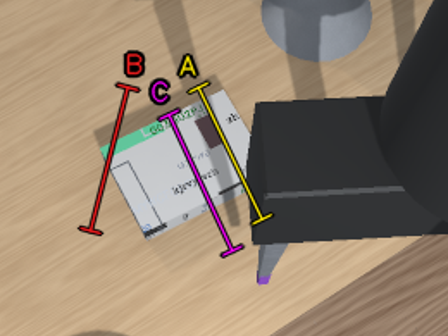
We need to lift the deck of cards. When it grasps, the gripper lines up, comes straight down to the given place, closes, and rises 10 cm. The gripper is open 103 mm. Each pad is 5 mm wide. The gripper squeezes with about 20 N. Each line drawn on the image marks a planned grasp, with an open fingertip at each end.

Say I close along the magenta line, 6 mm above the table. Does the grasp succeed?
Yes
